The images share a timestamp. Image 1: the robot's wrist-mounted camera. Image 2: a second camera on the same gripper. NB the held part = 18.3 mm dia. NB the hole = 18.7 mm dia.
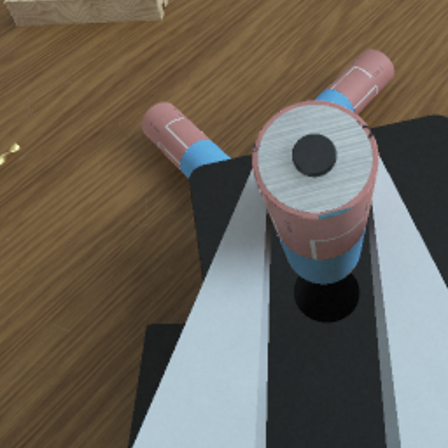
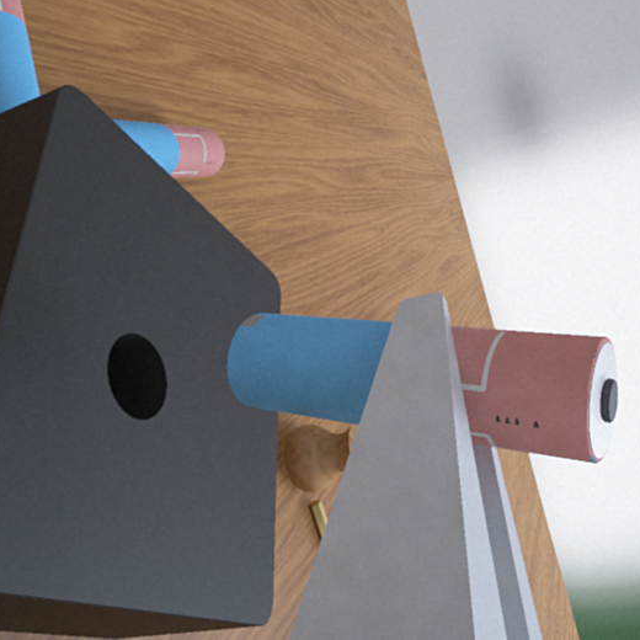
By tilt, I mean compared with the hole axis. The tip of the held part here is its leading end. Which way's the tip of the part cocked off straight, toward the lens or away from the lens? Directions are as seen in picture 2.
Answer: Away

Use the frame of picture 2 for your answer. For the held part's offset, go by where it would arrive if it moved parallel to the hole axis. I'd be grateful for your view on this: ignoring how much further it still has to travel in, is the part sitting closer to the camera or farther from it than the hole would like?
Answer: closer

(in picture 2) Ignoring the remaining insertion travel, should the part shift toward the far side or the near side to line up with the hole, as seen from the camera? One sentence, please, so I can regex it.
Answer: It should shift toward the far side.

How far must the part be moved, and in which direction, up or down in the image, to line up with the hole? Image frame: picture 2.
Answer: 2.5 mm up

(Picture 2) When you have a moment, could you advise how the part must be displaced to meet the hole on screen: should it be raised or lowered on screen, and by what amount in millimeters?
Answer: Raised, 2.5 mm

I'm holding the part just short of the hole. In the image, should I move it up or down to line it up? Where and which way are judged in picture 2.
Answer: up

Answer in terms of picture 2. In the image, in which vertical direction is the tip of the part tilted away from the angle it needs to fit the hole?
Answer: Up

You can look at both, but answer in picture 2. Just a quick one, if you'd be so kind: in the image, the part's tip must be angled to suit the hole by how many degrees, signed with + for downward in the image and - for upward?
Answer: +15°

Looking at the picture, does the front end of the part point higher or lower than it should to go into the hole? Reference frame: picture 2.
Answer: higher
